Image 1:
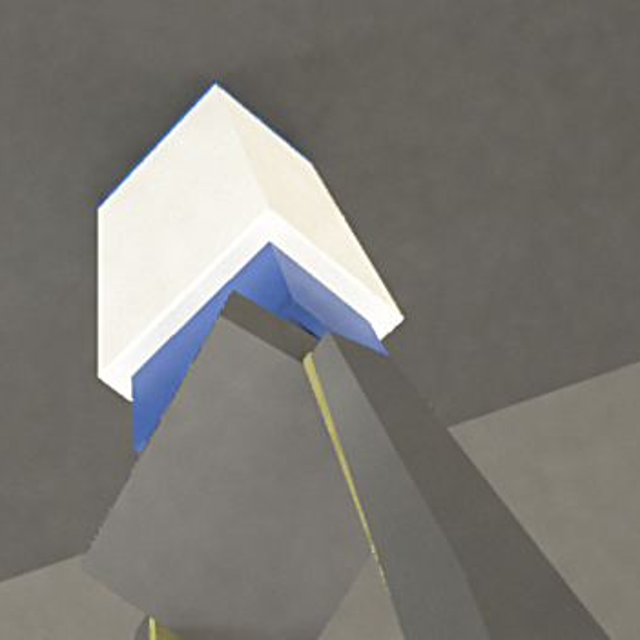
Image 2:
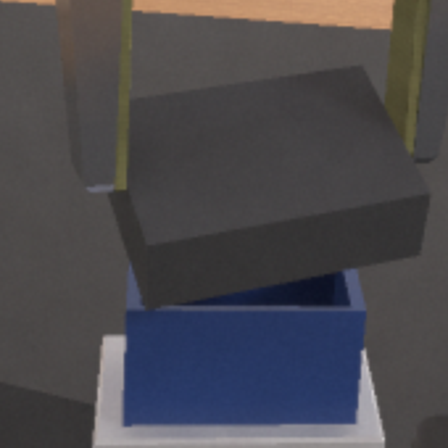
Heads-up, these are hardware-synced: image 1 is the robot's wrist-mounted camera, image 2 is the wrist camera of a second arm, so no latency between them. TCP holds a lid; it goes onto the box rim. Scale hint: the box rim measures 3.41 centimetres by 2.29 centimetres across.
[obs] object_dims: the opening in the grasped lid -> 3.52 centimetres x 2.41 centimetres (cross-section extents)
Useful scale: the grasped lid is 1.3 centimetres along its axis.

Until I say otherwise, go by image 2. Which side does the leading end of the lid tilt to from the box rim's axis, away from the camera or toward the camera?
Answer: away
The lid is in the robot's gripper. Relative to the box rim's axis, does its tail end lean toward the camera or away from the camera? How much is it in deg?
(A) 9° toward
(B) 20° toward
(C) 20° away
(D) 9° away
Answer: B
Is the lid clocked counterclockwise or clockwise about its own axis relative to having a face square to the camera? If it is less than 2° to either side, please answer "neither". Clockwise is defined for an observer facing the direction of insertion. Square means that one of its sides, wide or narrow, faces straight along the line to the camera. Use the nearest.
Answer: counterclockwise
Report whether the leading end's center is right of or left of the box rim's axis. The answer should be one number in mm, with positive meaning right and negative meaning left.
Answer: 1.3
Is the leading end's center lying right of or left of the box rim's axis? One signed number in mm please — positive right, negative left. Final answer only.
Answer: 1.3
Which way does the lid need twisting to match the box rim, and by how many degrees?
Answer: Clockwise, 15°
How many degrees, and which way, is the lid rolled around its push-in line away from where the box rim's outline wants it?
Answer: 15° counterclockwise.
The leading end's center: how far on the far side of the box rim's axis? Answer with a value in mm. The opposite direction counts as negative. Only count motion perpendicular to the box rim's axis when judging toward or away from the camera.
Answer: -3.6
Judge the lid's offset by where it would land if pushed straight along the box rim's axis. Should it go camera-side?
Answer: No.
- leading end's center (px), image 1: [257, 464]
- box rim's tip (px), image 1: [268, 420]
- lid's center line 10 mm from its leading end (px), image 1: [250, 500]
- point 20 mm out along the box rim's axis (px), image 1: [295, 519]
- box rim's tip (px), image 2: [244, 273]
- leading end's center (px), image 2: [257, 212]
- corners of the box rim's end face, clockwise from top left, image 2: [130, 238], [349, 241], [366, 311], [125, 310]
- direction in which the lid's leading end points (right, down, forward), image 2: [-0.14, 0.78, 0.62]
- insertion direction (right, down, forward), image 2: [-0.10, 0.94, 0.31]
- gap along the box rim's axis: 11.7 mm
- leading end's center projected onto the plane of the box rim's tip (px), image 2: [253, 285]
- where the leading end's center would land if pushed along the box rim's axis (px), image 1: [244, 411]
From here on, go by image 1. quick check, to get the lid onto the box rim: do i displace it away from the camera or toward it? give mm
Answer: away from the camera, 2.5 mm
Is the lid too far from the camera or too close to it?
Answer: Too close to the camera, by 2.5 mm.
